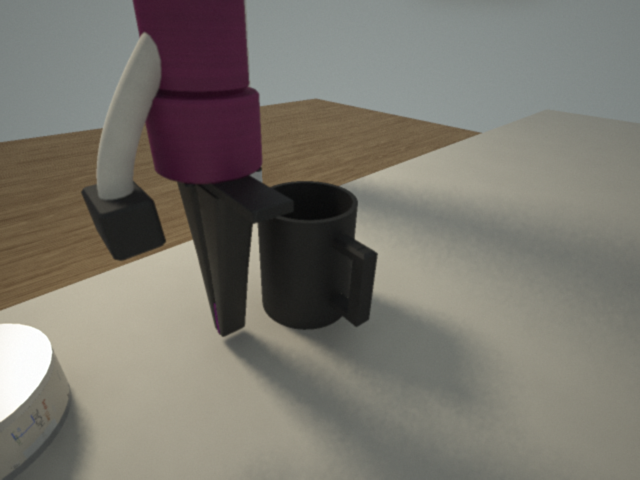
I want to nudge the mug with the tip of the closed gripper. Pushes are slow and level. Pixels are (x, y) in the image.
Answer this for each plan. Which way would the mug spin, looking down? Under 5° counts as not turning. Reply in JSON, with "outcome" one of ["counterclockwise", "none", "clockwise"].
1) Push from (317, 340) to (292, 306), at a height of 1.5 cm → {"outcome": "clockwise"}
